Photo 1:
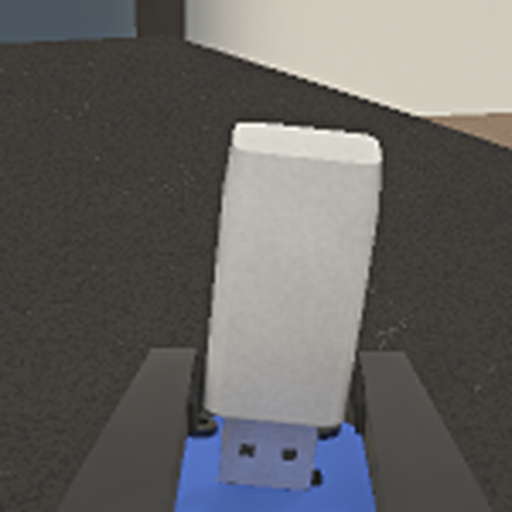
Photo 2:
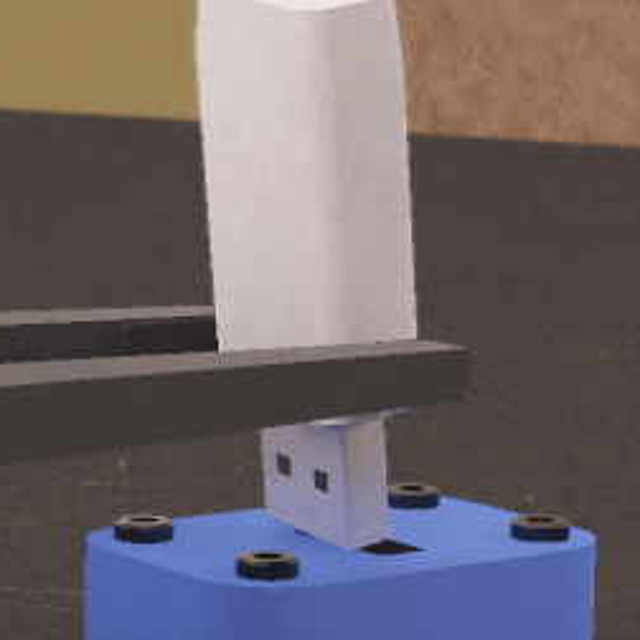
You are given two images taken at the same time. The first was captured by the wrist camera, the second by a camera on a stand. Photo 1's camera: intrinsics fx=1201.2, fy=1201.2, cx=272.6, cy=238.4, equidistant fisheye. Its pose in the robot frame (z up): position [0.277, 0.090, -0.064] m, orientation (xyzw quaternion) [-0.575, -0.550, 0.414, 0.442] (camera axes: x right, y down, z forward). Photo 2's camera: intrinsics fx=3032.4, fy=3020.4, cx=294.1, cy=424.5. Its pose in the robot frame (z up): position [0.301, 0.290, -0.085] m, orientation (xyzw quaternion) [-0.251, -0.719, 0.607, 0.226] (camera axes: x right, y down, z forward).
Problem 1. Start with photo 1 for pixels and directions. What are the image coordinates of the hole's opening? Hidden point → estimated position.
(275, 477)
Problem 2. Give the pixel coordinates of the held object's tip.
(263, 477)
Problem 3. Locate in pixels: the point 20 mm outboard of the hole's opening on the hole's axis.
(276, 335)
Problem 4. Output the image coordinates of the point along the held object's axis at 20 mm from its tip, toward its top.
(280, 347)
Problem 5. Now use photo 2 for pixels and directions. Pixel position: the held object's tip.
(327, 528)
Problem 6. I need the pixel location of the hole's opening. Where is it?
(358, 540)
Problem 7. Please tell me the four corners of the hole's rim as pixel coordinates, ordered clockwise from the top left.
(291, 531), (336, 525), (427, 550), (381, 556)
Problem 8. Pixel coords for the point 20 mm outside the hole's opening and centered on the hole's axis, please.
(364, 309)
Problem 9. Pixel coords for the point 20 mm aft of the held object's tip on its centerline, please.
(313, 305)
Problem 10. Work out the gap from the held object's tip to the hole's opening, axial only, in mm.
1.1
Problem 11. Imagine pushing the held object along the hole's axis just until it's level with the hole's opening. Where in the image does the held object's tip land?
(327, 540)
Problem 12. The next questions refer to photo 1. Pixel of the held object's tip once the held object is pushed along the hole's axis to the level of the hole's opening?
(263, 484)
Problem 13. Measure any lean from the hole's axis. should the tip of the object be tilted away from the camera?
no
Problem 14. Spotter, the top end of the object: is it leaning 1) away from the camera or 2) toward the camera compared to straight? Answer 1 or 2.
2
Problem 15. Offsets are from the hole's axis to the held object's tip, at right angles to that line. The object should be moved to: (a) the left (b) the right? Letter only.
b
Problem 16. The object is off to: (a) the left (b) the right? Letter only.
a
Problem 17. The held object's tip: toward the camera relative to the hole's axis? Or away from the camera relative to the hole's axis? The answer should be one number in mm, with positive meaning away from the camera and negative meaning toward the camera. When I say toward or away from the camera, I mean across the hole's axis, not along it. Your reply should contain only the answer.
-2.3
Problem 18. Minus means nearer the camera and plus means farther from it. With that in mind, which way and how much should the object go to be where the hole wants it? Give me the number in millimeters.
+2.3 mm
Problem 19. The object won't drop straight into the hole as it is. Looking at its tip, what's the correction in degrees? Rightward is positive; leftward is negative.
+6°
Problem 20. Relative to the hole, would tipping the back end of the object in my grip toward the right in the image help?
No
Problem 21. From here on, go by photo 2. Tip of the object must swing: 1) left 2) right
1
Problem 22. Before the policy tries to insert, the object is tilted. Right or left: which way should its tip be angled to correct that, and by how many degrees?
Left, 4 degrees
